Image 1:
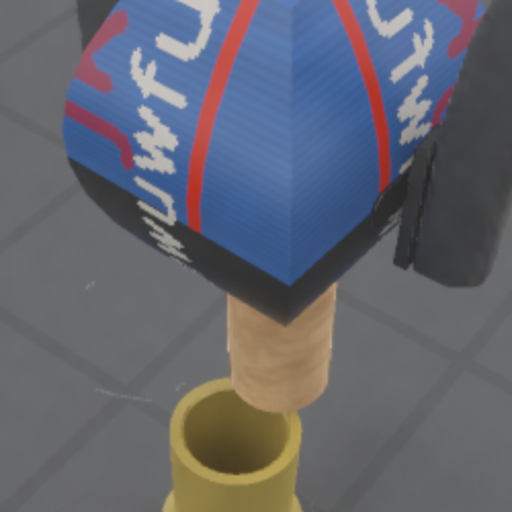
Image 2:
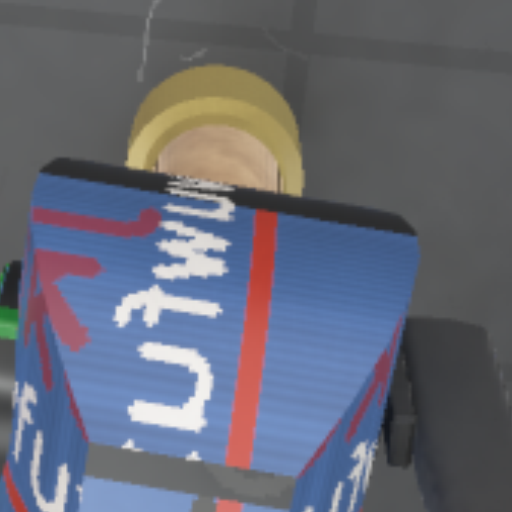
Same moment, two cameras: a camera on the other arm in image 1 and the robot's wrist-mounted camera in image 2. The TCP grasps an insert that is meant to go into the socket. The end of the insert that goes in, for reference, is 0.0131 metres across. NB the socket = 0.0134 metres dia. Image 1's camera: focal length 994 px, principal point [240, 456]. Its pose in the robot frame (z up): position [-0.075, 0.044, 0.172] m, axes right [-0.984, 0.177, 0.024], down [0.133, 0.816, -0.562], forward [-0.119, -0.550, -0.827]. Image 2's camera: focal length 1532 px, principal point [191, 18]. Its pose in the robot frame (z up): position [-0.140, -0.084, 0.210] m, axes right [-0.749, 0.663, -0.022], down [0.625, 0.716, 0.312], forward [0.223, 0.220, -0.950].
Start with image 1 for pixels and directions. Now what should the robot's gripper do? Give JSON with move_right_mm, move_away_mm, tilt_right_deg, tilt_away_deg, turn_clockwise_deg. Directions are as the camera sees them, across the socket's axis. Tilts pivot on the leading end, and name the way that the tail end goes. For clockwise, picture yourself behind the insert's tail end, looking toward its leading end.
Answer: {"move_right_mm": -5.2, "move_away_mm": -8.9, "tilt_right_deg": 2, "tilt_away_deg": 0, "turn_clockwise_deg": 0}
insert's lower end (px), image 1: [279, 375]
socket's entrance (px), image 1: [235, 429]
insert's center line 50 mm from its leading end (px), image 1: [286, 25]
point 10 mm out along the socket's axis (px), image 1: [237, 380]
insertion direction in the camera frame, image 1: [-0.02, 0.56, 0.83]
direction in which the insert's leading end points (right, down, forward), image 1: [0.02, 0.57, 0.82]
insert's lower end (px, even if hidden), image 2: [217, 182]
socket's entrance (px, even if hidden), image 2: [212, 271]
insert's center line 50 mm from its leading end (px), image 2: [182, 486]
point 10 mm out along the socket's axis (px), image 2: [211, 319]
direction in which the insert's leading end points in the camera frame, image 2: [0.06, -0.33, 0.94]
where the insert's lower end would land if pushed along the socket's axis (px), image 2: [217, 180]
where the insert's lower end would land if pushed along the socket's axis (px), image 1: [279, 377]
